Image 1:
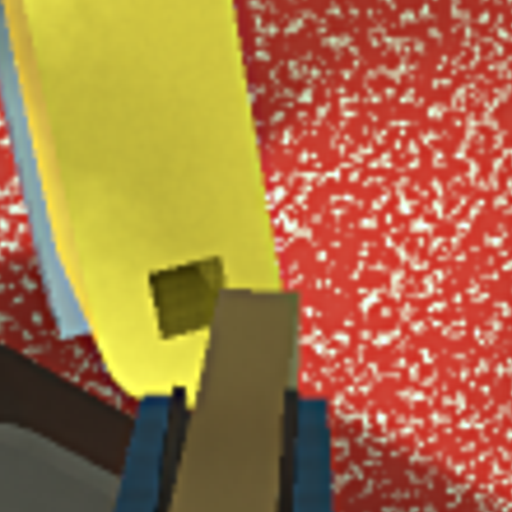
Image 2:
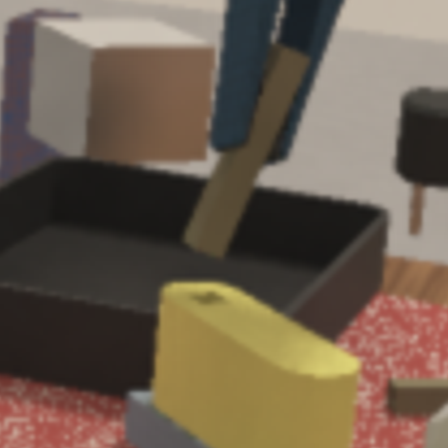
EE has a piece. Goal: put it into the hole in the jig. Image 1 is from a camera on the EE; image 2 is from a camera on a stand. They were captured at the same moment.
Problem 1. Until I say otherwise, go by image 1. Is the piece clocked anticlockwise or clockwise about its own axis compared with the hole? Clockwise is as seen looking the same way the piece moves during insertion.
Clockwise

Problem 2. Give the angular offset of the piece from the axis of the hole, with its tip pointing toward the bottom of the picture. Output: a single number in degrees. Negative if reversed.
0

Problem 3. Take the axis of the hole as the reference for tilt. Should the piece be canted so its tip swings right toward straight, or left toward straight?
Left

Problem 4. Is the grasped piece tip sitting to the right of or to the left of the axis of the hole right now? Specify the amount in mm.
3.6 mm right

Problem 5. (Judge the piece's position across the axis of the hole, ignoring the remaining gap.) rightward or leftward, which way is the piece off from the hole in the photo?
rightward

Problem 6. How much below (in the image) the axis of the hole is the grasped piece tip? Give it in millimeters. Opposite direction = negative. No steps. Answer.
-1.9

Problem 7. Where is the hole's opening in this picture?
x=191, y=297

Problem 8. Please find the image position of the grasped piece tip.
x=260, y=324

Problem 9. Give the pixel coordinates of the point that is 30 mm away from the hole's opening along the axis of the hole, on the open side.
x=282, y=440

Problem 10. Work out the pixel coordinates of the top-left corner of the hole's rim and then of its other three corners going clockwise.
x=147, y=274, x=220, y=254, x=233, y=321, x=161, y=340

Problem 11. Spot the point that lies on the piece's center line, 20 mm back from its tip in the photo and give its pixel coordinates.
x=243, y=431

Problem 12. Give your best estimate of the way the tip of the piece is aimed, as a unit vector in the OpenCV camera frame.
[0.02, -0.19, 0.98]

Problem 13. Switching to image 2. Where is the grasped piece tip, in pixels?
x=201, y=249

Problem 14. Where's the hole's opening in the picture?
x=208, y=298

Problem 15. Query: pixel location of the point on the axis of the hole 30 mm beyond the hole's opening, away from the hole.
x=220, y=168

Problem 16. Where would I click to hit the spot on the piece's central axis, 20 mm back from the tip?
x=238, y=167

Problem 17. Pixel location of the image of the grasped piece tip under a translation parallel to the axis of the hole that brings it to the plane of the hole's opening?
x=197, y=301

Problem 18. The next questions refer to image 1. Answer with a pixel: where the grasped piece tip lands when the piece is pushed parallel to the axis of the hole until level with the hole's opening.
x=225, y=275

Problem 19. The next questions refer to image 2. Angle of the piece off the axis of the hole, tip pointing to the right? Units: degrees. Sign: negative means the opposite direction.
-19

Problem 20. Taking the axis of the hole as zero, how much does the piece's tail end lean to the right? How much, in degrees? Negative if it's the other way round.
19
